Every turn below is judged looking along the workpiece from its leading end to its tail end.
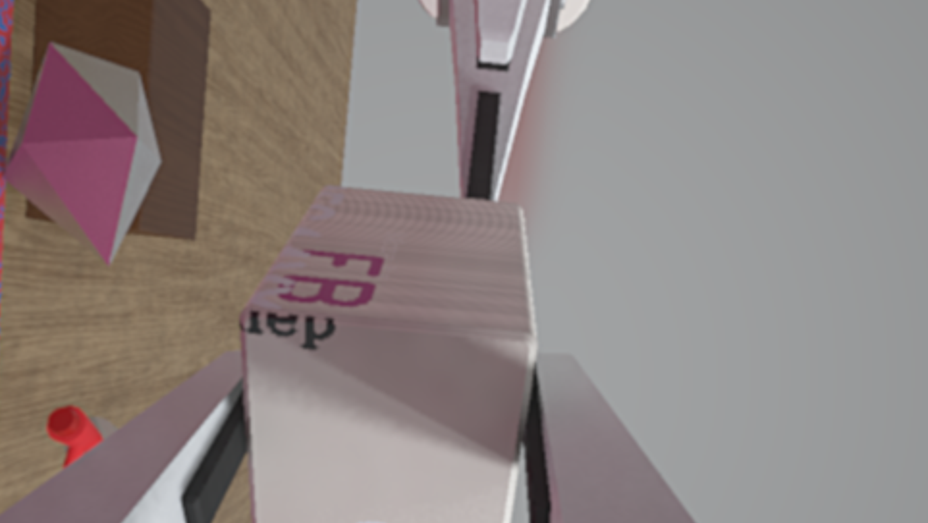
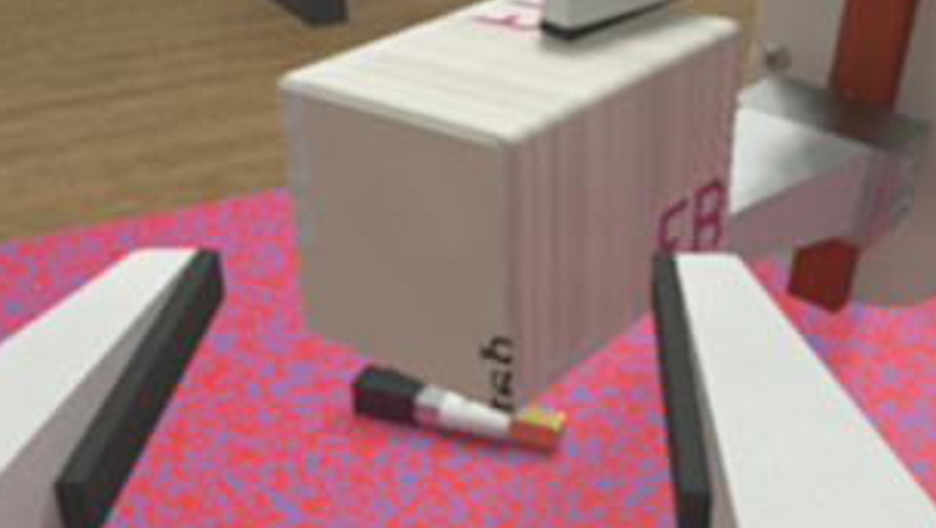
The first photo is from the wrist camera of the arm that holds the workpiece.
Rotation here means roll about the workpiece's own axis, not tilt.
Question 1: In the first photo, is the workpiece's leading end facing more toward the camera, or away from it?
away

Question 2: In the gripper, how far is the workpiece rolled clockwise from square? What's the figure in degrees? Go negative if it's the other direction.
-5

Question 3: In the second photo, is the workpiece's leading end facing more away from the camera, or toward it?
toward

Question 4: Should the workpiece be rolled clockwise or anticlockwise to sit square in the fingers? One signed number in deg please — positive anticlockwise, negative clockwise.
-5
